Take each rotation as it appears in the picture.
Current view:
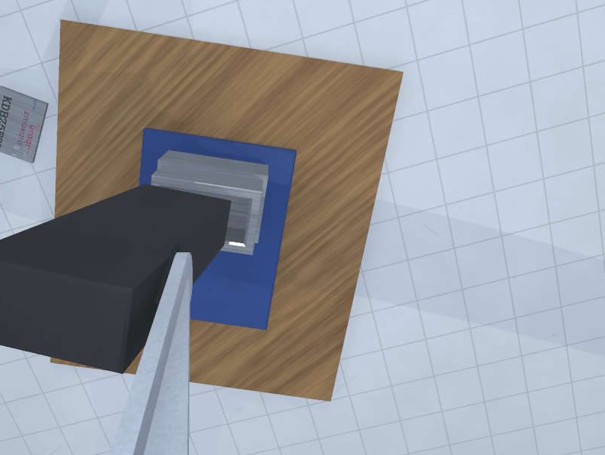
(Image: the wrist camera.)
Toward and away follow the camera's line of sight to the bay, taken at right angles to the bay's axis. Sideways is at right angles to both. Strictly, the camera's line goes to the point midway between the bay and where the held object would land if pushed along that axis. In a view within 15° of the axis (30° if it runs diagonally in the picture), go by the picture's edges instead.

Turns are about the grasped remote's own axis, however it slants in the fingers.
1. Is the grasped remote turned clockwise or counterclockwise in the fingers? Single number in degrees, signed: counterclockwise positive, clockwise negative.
-8.7
